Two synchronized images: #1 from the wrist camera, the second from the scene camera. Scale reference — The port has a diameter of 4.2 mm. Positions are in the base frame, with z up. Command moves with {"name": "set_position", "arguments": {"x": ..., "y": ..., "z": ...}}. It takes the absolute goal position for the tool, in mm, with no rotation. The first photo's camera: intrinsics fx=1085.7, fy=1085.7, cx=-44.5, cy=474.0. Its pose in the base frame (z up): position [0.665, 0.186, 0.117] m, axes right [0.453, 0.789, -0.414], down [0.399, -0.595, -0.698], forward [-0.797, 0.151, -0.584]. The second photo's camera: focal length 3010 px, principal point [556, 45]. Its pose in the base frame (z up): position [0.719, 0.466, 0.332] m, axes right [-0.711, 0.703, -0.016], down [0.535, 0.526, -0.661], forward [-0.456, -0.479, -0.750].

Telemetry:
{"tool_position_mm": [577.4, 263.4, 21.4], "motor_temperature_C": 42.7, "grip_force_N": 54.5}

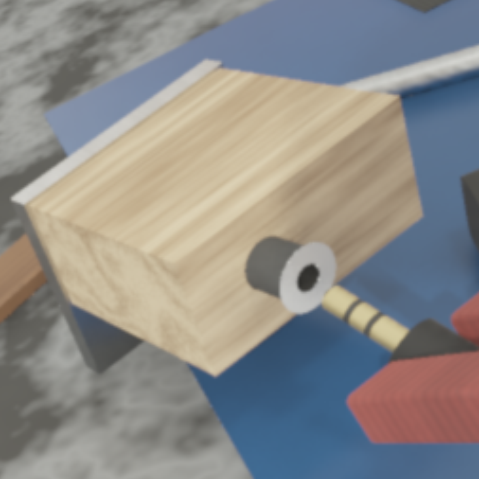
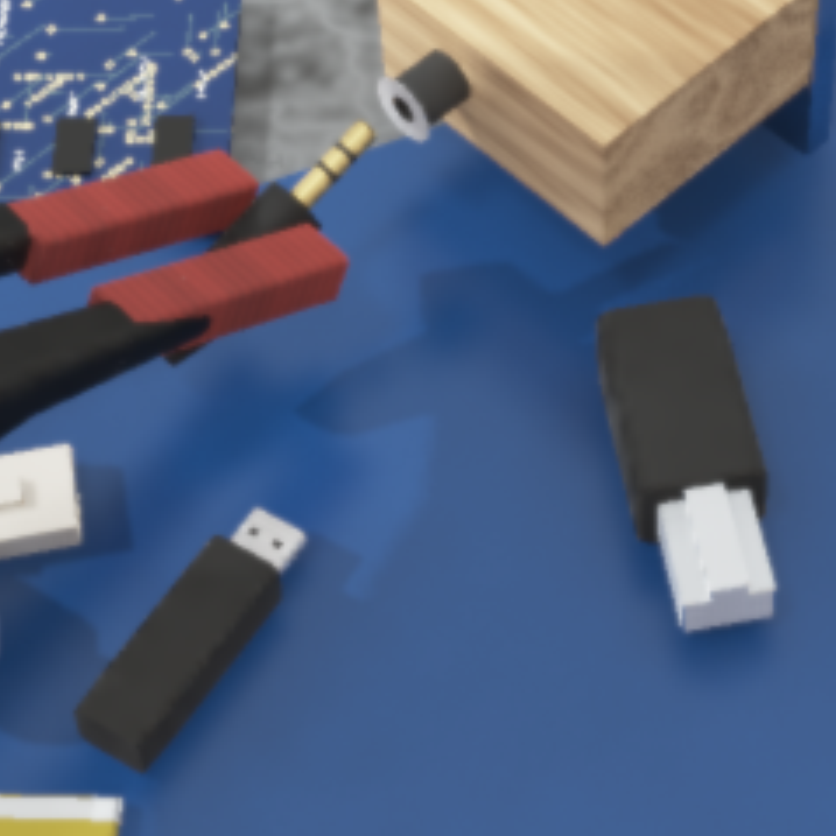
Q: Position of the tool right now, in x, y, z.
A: [577.4, 263.4, 21.4]

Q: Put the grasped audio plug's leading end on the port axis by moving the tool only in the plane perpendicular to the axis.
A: {"name": "set_position", "arguments": {"x": 577.4, "y": 264.6, "z": 21.9}}

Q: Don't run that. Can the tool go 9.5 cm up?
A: {"name": "set_position", "arguments": {"x": 577.4, "y": 263.4, "z": 116.4}}
